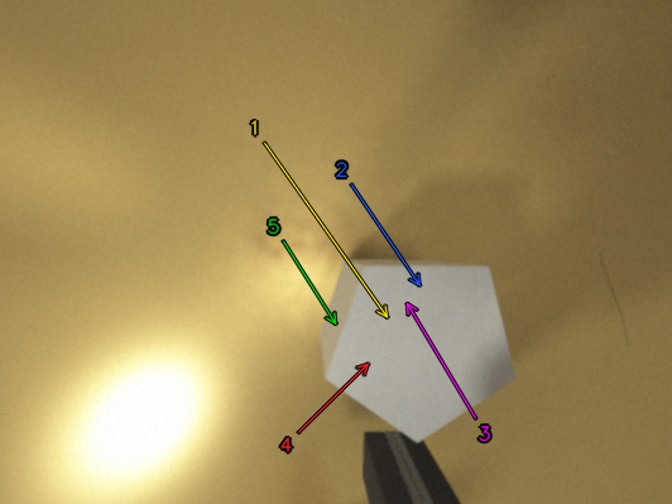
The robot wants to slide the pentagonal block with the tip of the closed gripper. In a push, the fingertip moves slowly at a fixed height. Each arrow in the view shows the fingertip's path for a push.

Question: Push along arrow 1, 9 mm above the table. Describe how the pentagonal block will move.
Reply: It slides along with almost no turn.

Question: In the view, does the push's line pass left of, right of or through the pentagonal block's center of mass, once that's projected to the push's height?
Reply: Through it

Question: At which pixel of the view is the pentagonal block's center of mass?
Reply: [397, 326]

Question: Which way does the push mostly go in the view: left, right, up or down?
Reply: down

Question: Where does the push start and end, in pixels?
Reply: From [264, 142] to [387, 316]
